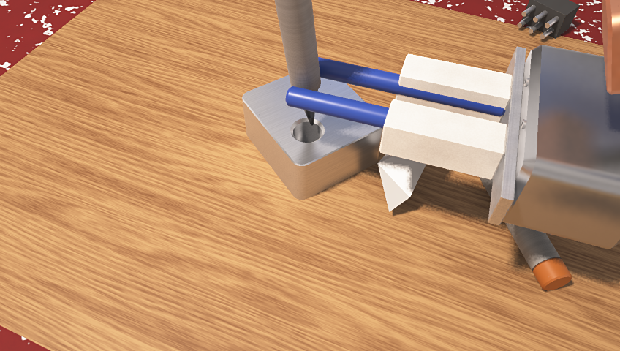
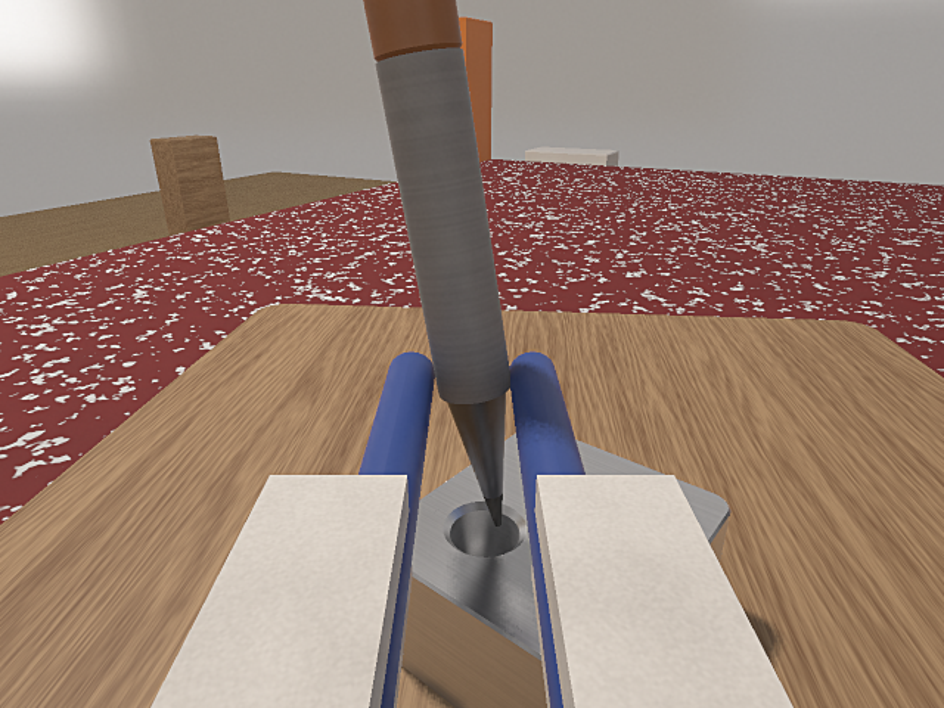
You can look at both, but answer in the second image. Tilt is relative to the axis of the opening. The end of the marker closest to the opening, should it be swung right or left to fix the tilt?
It should be swung left.
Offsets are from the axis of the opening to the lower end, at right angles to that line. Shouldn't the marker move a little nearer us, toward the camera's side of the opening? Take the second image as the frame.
No
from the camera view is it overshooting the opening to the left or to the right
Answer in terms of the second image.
to the right
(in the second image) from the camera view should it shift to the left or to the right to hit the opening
to the left
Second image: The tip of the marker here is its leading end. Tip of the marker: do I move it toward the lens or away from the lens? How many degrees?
Away from the lens, 3°
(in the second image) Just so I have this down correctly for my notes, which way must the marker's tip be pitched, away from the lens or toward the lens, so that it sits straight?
Away
